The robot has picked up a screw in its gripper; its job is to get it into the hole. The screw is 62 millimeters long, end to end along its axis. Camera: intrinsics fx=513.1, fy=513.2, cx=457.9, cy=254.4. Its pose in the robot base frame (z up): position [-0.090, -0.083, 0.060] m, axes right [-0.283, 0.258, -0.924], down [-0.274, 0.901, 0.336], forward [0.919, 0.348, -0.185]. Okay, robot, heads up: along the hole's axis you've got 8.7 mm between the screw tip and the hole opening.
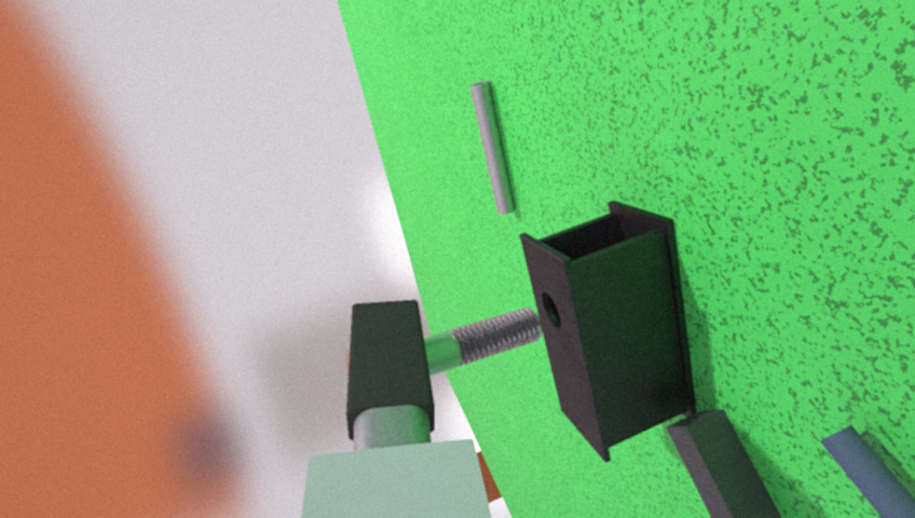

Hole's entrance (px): [551, 310]
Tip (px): [532, 323]
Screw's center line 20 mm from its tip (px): [480, 340]
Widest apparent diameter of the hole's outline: 39 px
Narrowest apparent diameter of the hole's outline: 12 px
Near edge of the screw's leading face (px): [540, 320]
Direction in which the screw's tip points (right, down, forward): [0.88, -0.20, 0.43]
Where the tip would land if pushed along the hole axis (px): [555, 314]
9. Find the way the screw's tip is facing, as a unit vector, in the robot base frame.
[0.20, 0.20, -0.96]
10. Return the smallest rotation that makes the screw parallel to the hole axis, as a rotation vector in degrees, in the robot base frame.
[-12, 12, 0]
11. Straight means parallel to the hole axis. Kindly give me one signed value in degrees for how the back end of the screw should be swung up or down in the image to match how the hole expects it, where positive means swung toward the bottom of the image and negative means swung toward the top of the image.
+4°
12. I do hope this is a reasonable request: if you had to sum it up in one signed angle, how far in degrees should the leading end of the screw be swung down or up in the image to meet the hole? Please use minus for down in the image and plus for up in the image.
+4°
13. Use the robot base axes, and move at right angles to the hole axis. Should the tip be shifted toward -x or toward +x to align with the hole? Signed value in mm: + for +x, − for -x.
2.9
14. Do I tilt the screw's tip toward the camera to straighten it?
Yes.
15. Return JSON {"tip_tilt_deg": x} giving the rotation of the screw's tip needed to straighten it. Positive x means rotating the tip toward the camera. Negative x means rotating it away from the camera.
{"tip_tilt_deg": 16}
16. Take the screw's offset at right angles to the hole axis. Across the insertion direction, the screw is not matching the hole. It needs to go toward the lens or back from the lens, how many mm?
Back from the lens, 2.2 mm.
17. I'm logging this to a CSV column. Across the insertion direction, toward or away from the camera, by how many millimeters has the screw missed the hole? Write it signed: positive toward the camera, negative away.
2.2
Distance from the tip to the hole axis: 2.9 mm
